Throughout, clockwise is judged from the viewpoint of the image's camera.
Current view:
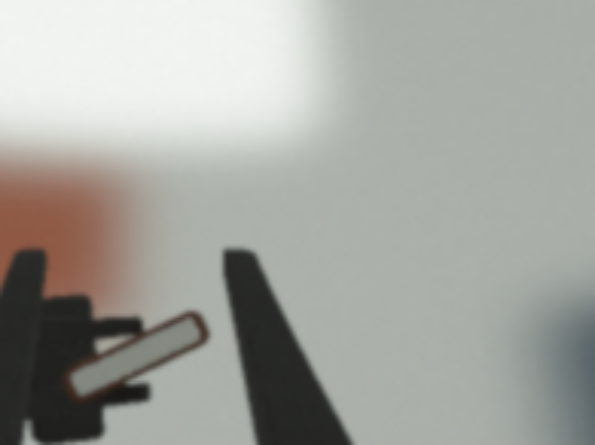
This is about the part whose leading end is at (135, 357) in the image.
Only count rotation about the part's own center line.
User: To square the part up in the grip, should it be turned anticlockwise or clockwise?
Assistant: clockwise
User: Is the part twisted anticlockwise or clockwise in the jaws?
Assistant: anticlockwise
